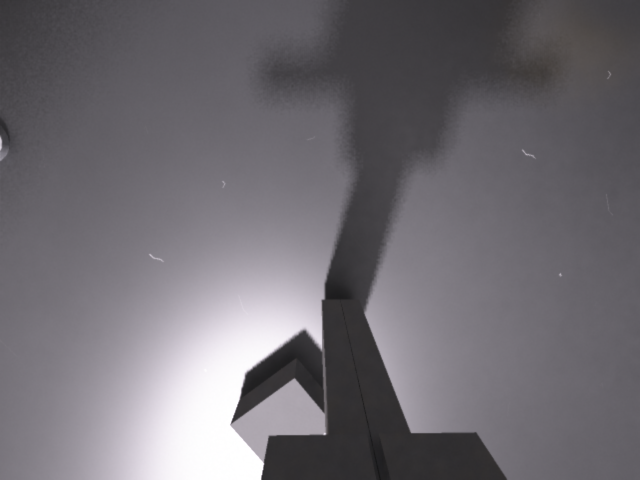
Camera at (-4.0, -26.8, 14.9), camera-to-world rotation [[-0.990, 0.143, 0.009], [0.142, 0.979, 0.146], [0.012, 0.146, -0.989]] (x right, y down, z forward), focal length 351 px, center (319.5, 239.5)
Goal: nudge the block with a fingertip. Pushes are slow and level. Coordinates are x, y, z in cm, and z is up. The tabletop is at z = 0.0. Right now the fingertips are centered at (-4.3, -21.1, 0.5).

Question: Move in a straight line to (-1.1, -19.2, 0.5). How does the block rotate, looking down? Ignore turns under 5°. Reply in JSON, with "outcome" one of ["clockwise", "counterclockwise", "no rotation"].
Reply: {"outcome": "counterclockwise"}

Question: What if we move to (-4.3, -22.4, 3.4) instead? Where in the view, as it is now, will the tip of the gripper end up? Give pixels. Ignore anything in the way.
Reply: (340, 317)
